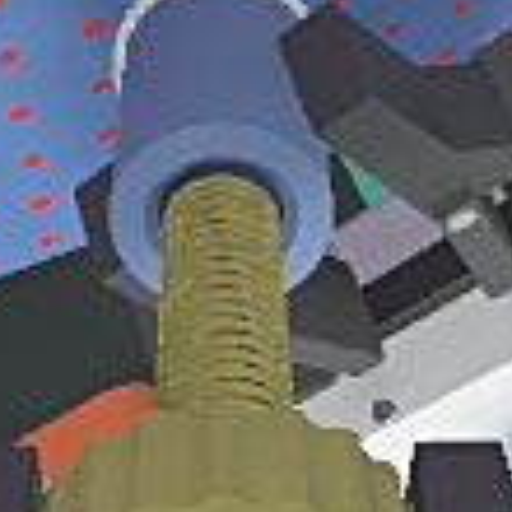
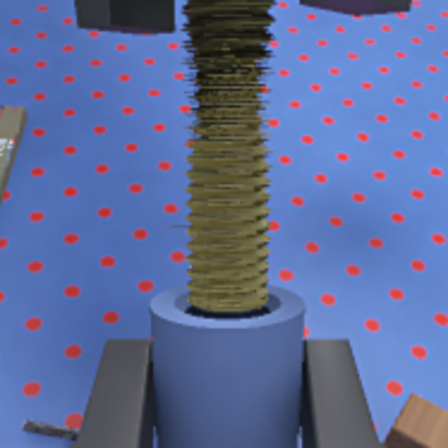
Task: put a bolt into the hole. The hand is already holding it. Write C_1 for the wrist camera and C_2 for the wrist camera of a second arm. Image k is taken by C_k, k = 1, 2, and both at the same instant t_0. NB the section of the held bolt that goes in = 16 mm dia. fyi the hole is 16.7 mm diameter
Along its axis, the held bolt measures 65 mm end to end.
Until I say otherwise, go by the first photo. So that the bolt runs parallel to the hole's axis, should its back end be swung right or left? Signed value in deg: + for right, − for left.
0
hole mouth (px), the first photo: [221, 222]
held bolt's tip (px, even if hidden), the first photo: [221, 222]
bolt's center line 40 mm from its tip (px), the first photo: [224, 441]
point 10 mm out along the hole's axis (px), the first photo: [221, 269]
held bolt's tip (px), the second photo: [228, 301]
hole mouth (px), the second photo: [227, 302]
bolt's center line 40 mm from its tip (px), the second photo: [228, 73]
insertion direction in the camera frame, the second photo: [0.00, 0.93, 0.37]
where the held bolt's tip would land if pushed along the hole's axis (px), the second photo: [228, 302]
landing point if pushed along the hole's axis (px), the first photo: [221, 221]
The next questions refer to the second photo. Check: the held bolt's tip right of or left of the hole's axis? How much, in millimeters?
0 mm
